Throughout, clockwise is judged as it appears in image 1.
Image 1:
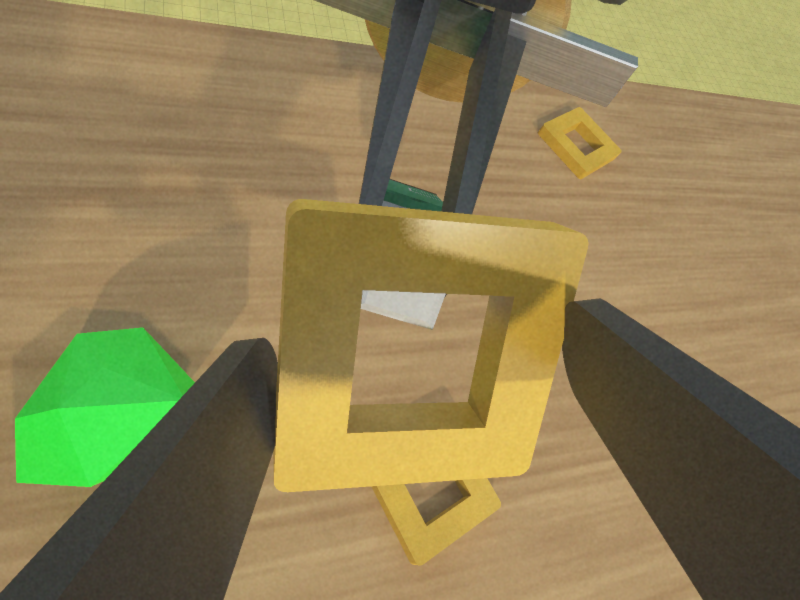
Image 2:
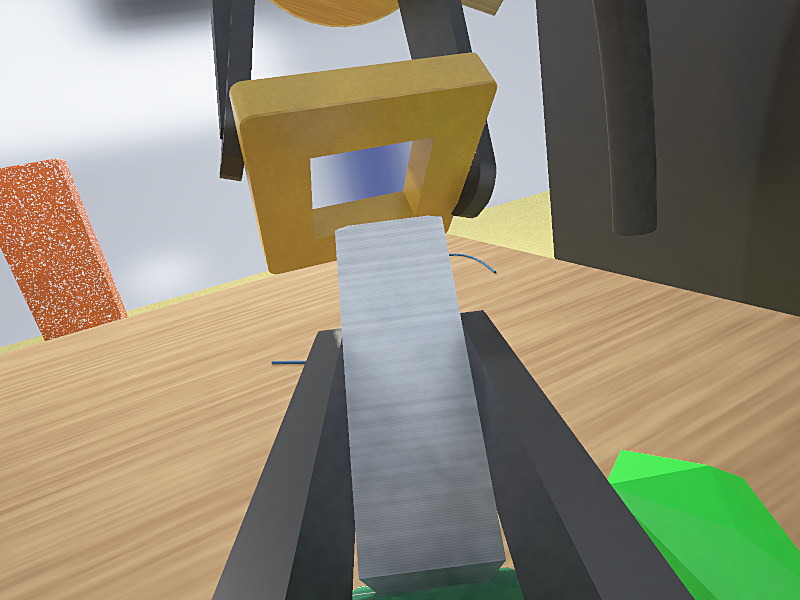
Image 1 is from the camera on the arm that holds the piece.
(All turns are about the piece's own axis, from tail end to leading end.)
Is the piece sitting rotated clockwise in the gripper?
Yes
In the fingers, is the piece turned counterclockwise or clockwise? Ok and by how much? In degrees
14.8° clockwise
